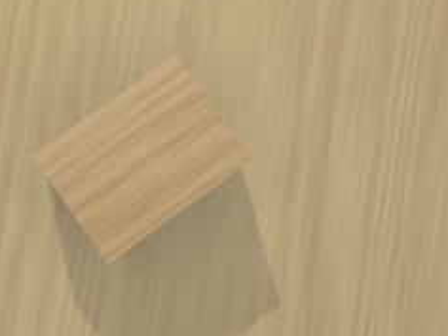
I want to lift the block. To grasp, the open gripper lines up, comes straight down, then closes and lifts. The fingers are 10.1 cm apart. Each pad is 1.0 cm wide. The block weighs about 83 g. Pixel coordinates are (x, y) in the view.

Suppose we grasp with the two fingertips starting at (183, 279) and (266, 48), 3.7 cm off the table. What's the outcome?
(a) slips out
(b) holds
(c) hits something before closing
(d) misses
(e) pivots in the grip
d
